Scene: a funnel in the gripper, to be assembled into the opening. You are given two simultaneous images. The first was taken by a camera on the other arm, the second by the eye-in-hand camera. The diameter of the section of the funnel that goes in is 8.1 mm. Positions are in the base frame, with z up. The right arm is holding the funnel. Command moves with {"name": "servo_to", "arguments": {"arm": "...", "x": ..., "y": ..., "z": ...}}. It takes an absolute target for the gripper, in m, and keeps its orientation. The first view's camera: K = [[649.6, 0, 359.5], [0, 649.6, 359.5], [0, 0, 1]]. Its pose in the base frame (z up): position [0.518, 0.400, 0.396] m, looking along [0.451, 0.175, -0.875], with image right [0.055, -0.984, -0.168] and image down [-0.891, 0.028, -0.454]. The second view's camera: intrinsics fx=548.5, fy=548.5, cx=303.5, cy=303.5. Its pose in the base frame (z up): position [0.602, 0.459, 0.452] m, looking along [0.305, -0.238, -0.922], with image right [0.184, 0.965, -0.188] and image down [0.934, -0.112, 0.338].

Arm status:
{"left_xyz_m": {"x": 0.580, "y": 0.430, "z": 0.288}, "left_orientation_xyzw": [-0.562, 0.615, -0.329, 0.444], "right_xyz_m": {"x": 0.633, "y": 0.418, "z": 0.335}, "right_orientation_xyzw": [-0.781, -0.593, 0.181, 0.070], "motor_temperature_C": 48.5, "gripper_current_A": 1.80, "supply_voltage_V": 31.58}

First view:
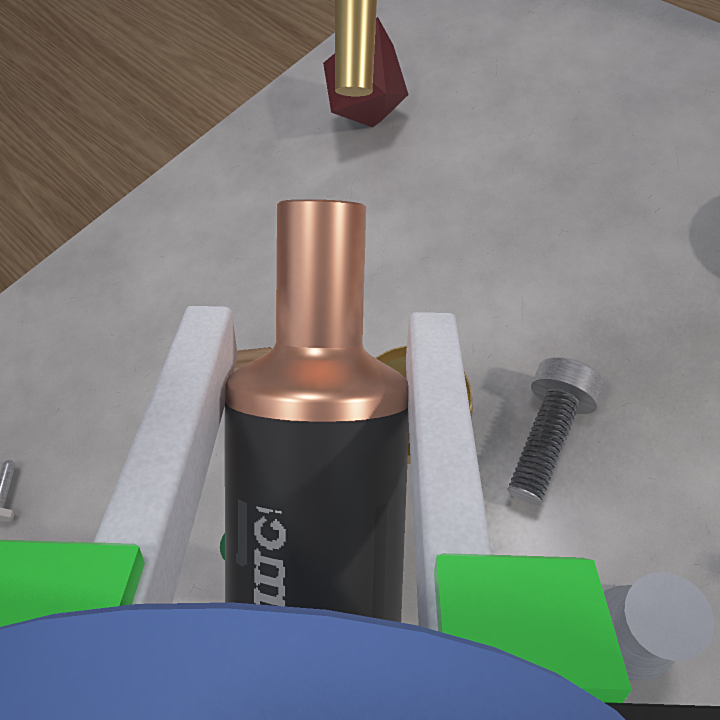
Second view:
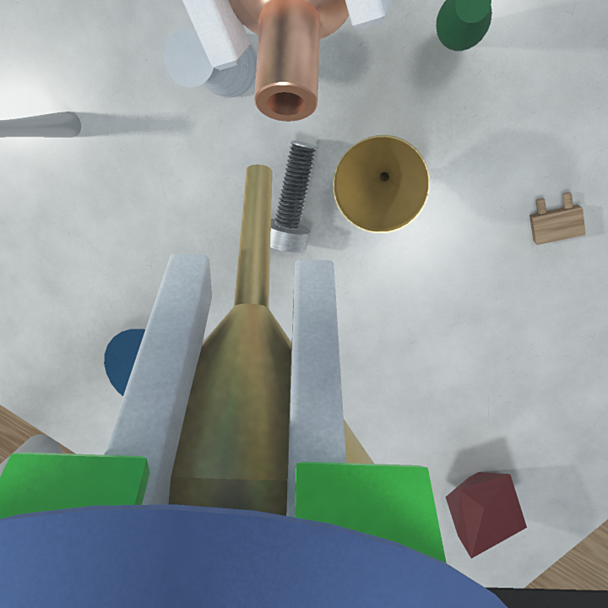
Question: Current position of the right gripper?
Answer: {"x": 0.633, "y": 0.418, "z": 0.335}
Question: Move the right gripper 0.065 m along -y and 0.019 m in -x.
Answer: {"name": "servo_to", "arguments": {"arm": "right", "x": 0.614, "y": 0.353, "z": 0.335}}
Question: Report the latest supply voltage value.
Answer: 31.58 V
